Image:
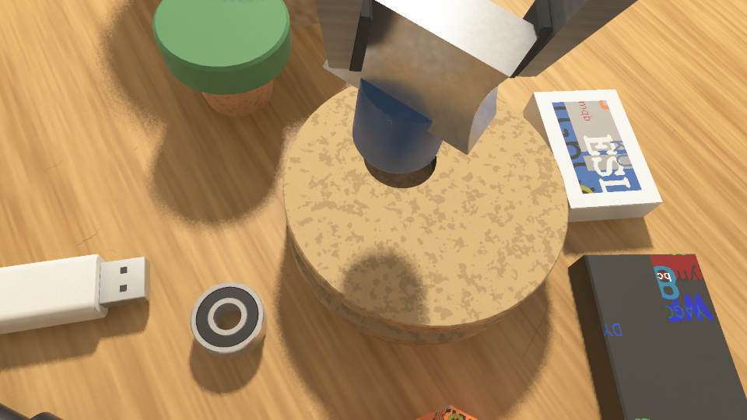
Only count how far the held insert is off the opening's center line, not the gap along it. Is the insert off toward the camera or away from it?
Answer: toward
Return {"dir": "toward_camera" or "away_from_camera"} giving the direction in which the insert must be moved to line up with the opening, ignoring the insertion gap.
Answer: {"dir": "away_from_camera"}
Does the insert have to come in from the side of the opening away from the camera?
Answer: No
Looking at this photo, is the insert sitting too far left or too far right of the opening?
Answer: It's sitting too far left.
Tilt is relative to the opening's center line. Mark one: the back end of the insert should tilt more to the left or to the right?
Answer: left
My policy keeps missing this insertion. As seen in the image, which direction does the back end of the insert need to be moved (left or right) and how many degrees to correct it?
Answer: Left, 2 degrees
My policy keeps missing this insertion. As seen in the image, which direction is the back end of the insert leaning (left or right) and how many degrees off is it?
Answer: Right, 2 degrees
